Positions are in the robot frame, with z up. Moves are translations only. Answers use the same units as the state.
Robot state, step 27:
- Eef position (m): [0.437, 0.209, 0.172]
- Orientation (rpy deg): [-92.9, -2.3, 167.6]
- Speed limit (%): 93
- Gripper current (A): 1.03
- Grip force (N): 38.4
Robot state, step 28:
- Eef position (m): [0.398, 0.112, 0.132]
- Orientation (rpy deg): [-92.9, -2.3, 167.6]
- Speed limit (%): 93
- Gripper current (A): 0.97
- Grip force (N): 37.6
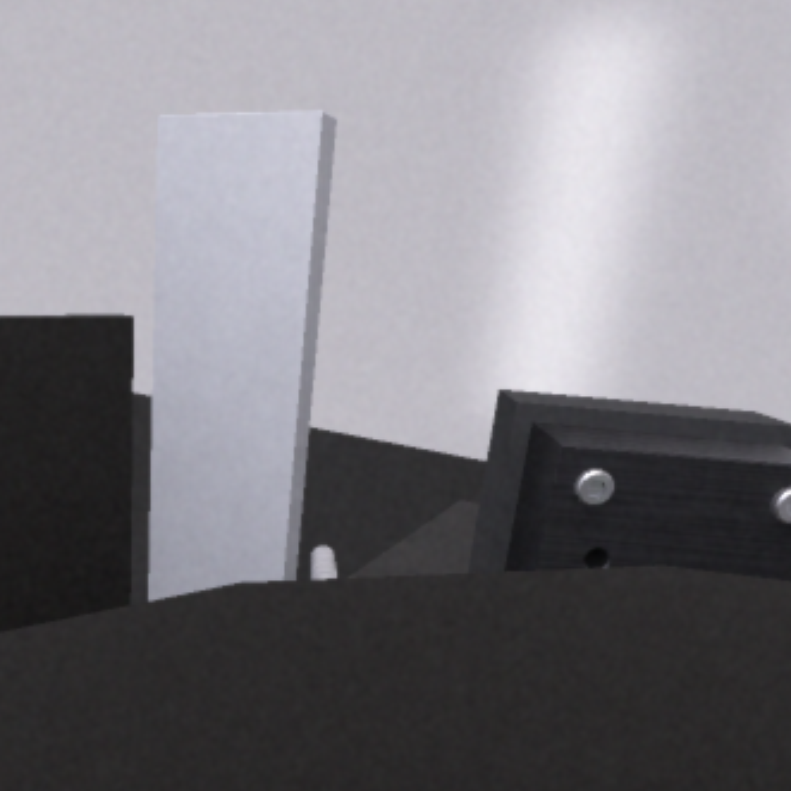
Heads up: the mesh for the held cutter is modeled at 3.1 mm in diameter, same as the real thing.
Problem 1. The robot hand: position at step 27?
[0.437, 0.209, 0.172]

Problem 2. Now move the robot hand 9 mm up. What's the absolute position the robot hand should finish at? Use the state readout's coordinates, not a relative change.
[0.398, 0.112, 0.141]
